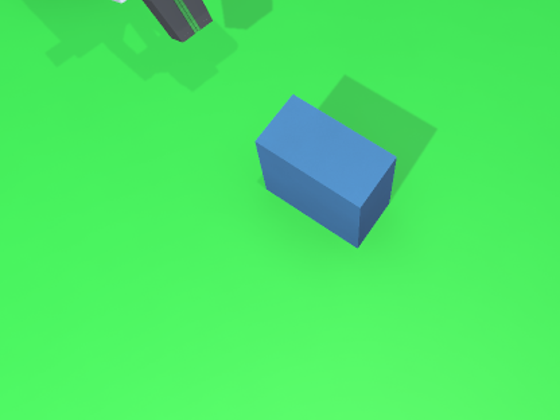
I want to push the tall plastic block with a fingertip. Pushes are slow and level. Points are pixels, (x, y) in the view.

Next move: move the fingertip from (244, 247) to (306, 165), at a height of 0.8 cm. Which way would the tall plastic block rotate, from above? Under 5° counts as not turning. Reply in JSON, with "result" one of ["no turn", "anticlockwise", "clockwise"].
{"result": "clockwise"}
